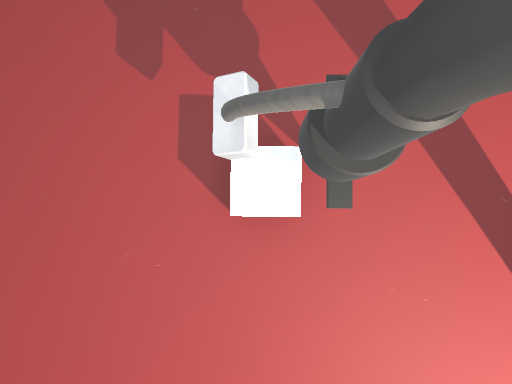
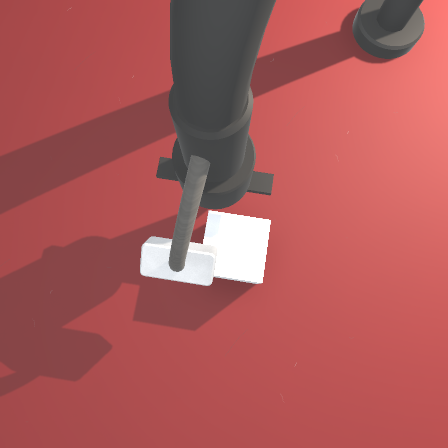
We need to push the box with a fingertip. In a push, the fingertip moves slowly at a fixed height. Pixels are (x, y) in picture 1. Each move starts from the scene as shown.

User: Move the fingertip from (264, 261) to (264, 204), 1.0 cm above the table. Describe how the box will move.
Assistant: It slides along with almost no turn.

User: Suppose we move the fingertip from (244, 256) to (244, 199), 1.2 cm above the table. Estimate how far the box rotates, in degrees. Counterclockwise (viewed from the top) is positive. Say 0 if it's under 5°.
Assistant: -22

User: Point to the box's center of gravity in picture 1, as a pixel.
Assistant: (265, 183)

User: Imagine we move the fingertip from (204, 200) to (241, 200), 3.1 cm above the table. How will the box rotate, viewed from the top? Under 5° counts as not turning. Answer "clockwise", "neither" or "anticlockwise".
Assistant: anticlockwise

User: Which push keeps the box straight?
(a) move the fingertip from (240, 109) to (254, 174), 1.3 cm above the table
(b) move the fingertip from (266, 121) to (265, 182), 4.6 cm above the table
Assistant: (b)

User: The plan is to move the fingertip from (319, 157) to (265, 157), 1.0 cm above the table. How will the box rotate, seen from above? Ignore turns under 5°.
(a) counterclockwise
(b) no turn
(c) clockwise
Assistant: a
